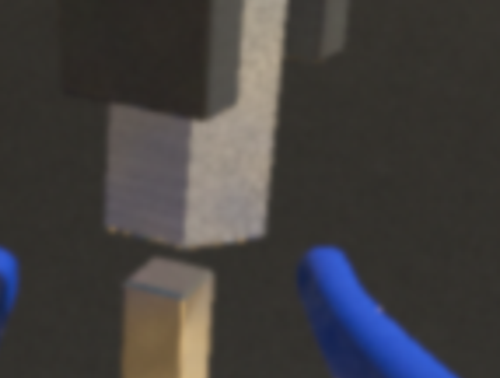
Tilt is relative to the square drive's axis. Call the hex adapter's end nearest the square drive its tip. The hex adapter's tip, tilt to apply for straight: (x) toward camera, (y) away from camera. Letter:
y
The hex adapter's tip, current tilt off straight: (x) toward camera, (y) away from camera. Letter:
x
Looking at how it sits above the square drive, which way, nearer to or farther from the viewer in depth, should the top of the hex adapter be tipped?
Toward the viewer
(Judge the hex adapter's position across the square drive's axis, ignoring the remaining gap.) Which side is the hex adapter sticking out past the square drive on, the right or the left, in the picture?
right
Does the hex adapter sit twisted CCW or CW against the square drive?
It sits twisted 6° CW.
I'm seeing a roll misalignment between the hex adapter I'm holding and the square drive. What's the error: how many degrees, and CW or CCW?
6° CW
